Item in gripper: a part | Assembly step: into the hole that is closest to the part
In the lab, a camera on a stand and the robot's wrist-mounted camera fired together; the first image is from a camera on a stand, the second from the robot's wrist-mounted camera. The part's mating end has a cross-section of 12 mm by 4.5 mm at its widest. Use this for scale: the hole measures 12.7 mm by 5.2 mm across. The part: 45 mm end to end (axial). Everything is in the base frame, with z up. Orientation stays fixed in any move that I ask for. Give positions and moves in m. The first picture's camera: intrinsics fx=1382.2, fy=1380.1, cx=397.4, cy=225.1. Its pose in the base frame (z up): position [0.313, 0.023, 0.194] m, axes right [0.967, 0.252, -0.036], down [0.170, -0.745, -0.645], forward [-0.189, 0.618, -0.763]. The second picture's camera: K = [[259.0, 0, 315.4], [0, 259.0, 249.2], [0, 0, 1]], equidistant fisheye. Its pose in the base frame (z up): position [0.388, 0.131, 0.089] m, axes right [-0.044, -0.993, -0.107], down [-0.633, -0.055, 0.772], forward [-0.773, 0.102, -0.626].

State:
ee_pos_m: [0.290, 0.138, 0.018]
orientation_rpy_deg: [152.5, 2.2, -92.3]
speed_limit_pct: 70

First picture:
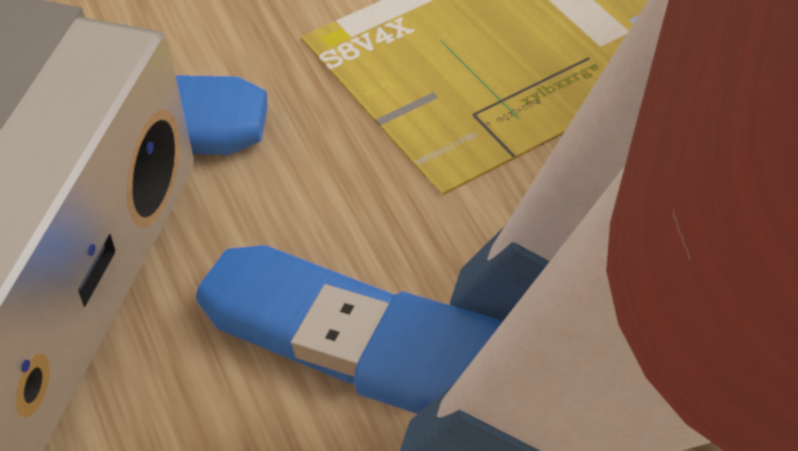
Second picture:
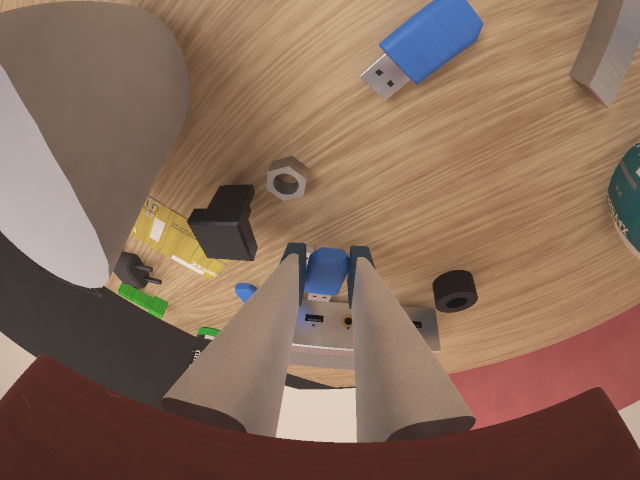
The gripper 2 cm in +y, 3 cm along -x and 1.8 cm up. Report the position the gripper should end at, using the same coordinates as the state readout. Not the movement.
[0.260, 0.158, 0.036]
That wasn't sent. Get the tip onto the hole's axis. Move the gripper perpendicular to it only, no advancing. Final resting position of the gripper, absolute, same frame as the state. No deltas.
[0.290, 0.141, 0.014]
